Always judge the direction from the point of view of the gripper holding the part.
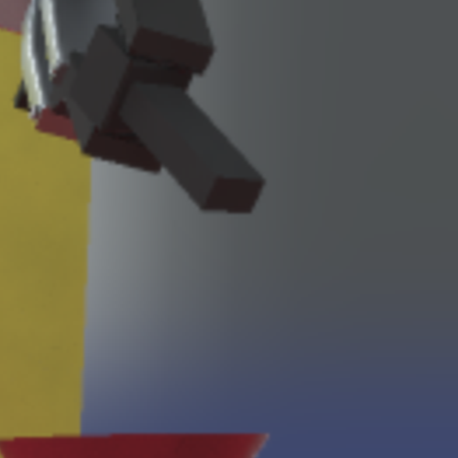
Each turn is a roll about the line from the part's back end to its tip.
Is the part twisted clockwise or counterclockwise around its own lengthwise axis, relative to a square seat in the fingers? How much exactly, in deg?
0°
